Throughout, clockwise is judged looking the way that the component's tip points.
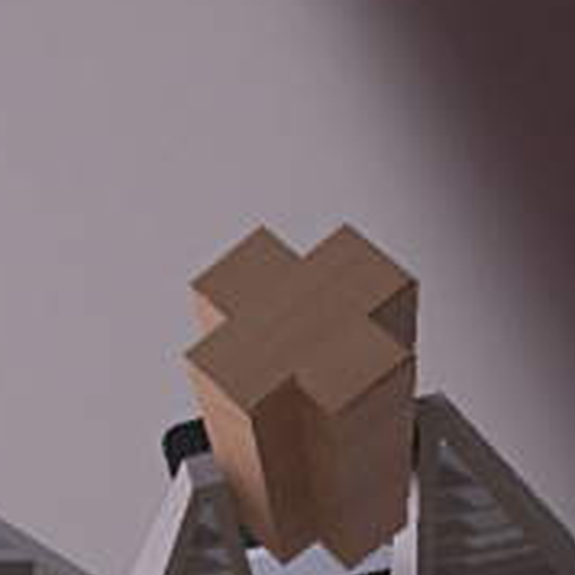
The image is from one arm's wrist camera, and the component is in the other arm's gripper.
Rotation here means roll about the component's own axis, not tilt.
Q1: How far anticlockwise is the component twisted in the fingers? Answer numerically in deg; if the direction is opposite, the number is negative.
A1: -26
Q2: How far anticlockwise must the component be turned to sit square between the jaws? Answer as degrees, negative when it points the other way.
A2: 26
